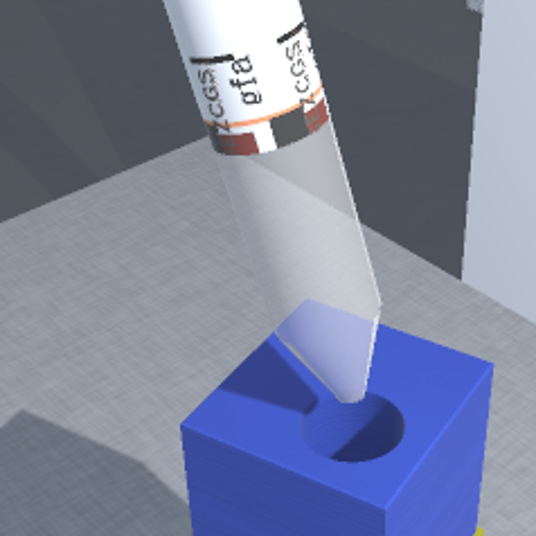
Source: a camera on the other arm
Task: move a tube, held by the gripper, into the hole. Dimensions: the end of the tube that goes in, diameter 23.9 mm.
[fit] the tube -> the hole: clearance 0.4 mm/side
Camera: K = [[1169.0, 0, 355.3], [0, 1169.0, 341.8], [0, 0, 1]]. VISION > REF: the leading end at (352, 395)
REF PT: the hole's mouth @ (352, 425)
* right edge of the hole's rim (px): (404, 425)
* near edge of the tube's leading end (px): (351, 403)
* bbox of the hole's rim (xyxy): [299, 390, 404, 462]
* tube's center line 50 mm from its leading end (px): (291, 196)
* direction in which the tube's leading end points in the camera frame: [0.24, 0.83, 0.50]
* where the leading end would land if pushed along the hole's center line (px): (351, 432)

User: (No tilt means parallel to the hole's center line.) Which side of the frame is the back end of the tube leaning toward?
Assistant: Left

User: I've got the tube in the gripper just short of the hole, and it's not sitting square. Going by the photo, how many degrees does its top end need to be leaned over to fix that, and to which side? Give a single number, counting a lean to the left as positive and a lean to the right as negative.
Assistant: -15°

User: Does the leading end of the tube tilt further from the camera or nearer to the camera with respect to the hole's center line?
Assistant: nearer

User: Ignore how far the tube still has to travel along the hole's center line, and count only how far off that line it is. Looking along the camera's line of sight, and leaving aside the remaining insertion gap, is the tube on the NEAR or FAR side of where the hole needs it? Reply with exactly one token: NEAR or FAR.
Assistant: NEAR

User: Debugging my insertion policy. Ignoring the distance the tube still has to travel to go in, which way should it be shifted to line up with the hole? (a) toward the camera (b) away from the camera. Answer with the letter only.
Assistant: b
